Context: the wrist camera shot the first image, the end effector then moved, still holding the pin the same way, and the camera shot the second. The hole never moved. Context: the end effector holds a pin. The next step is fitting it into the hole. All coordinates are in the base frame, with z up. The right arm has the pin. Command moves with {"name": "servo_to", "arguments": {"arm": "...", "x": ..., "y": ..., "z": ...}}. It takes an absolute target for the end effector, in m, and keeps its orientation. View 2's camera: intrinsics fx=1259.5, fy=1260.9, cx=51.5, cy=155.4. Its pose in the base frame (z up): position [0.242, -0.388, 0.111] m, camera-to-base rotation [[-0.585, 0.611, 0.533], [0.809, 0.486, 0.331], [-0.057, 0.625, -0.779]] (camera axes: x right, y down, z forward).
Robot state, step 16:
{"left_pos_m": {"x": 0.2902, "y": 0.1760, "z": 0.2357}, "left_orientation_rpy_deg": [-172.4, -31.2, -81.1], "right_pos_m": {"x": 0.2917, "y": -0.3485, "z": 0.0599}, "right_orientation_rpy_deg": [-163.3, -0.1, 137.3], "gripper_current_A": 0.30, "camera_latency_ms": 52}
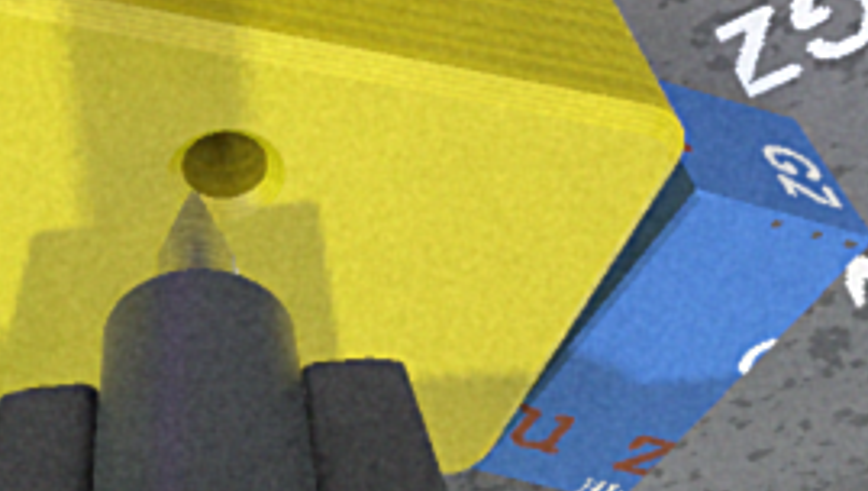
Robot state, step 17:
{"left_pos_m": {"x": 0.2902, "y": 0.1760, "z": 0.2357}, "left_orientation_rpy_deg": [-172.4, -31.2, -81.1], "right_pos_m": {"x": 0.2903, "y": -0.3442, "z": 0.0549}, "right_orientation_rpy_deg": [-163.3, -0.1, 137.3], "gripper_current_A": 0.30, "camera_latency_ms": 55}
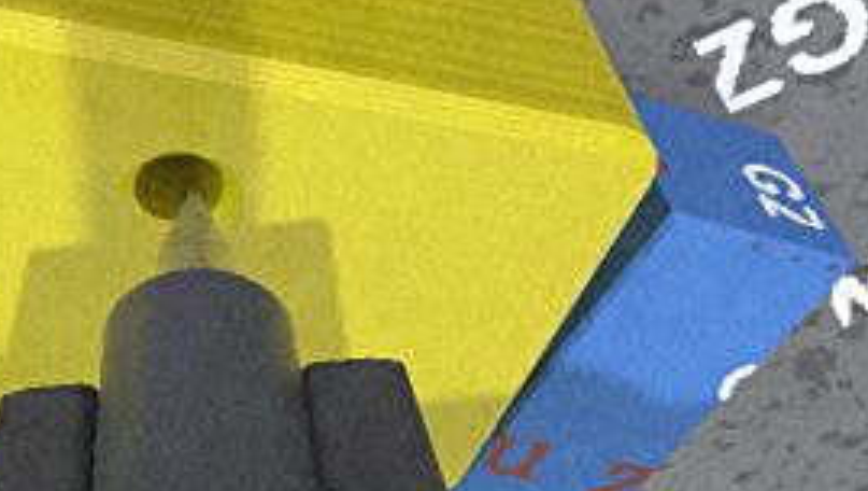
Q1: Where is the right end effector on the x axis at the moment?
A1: 0.2903

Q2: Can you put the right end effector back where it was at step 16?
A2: {"name": "servo_to", "arguments": {"arm": "right", "x": 0.2917, "y": -0.3485, "z": 0.0599}}

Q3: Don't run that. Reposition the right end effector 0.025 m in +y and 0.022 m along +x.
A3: {"name": "servo_to", "arguments": {"arm": "right", "x": 0.3123, "y": -0.3192, "z": 0.0549}}
